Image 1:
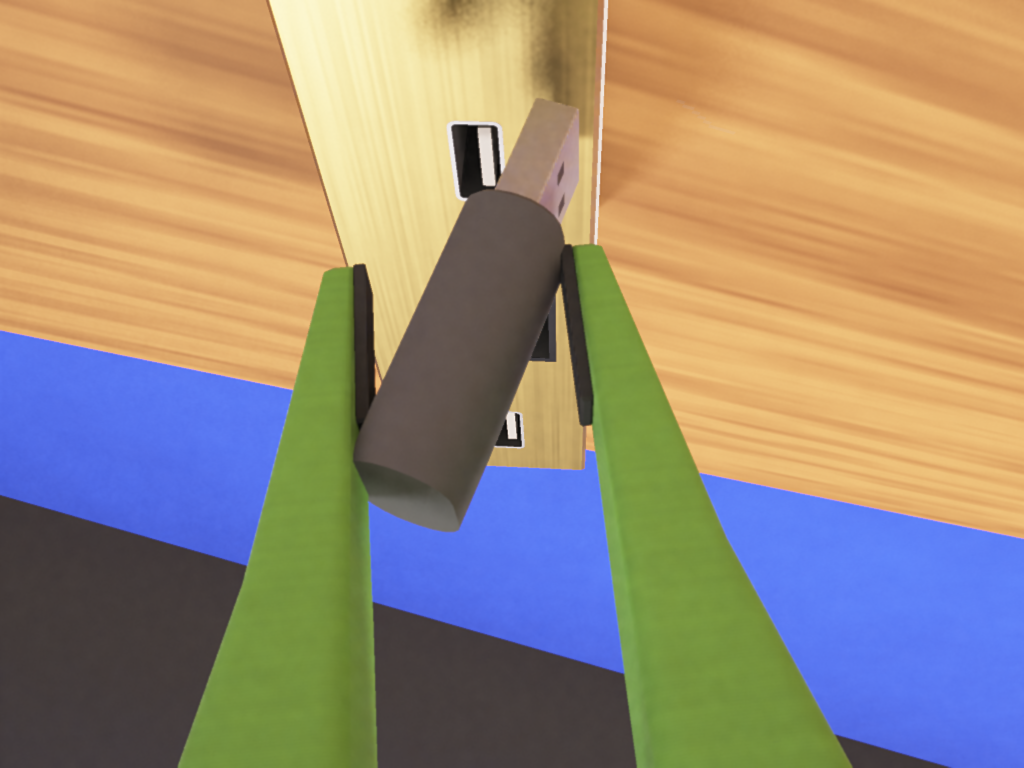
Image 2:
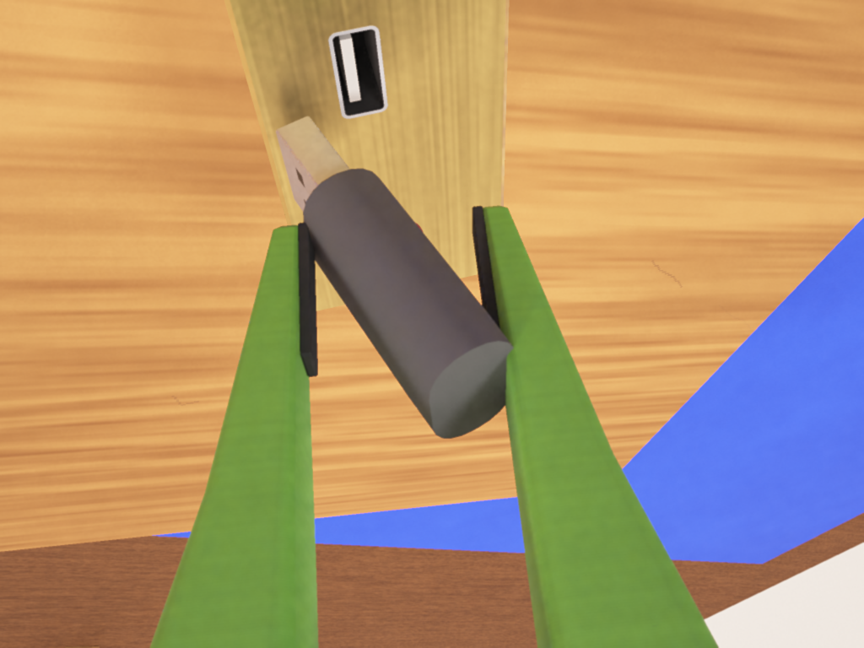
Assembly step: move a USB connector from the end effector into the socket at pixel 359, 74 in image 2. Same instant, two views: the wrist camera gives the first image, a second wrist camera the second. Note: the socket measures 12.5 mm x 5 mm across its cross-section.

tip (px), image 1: (558,139)
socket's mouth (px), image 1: (478,163)
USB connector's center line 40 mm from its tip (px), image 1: (406,491)
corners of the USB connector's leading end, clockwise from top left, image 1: (536,95), (579,106), (579,180), (539,169)
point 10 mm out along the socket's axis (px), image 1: (470,236)
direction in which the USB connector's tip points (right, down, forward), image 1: [0.35, -0.86, 0.38]
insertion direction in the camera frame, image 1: [0.07, -0.88, 0.48]
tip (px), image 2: (300,158)
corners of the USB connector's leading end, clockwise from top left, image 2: (274,128), (308,114), (324,185), (293,199)
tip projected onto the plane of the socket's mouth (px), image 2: (296,138)
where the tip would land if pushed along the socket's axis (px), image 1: (560,113)

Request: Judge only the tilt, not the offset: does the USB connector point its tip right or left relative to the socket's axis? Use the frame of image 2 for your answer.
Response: left

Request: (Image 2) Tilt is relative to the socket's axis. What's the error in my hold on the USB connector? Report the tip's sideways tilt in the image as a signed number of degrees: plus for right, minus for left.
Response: -17°

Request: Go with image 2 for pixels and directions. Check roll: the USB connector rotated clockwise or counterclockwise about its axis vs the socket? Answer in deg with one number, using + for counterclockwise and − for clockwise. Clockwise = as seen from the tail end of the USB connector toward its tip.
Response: 0

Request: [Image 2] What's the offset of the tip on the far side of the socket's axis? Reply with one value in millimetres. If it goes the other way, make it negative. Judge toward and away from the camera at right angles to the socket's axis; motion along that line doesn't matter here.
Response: +7.7

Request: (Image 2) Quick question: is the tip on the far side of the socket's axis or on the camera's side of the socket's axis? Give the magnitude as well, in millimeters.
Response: far side, 7.7 mm

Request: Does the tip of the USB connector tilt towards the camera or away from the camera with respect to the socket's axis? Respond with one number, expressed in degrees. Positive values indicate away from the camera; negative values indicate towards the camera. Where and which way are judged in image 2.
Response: +3

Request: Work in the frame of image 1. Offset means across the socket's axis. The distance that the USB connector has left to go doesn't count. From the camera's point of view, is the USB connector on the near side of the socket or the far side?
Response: The near side.

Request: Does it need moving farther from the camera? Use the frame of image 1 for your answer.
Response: Yes.
